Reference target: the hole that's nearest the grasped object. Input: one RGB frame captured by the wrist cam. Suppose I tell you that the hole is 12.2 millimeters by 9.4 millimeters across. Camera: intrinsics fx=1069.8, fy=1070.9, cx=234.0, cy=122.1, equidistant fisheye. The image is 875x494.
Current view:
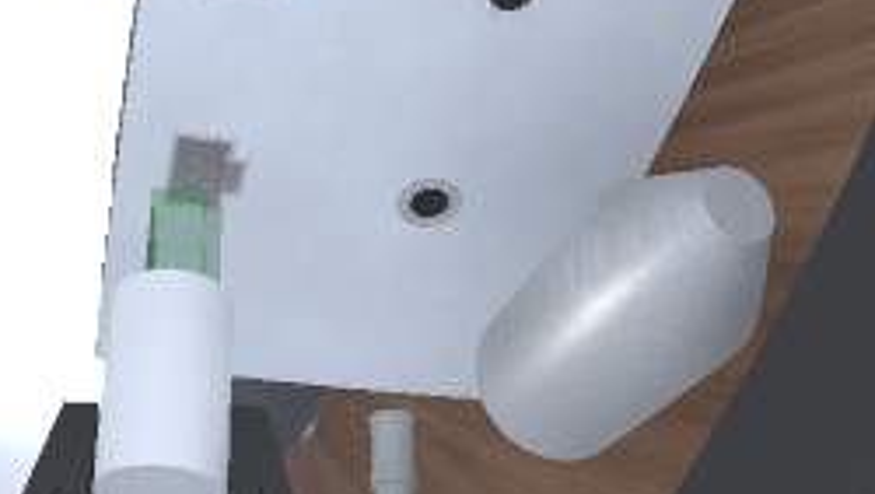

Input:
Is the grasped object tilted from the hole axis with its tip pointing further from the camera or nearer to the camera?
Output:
nearer
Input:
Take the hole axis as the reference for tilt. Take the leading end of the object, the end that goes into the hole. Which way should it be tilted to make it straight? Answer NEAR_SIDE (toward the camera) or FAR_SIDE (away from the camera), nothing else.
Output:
FAR_SIDE
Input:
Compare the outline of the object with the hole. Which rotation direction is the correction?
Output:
Clockwise
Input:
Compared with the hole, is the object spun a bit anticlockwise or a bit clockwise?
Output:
anticlockwise
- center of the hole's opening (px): (198, 172)
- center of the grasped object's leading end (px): (180, 215)
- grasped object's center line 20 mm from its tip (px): (170, 341)
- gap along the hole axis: 8.7 mm
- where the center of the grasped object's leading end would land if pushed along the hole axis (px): (183, 171)
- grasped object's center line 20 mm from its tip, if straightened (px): (171, 333)
